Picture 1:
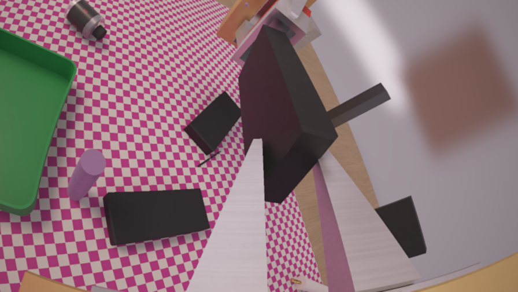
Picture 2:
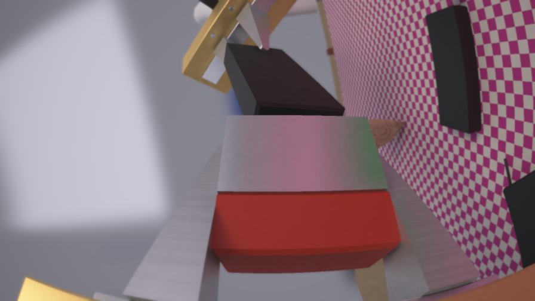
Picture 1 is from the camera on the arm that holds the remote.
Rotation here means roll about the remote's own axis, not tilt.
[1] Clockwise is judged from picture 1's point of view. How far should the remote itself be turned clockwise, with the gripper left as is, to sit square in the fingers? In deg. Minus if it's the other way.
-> -24
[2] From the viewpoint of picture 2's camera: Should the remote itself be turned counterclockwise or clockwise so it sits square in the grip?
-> clockwise
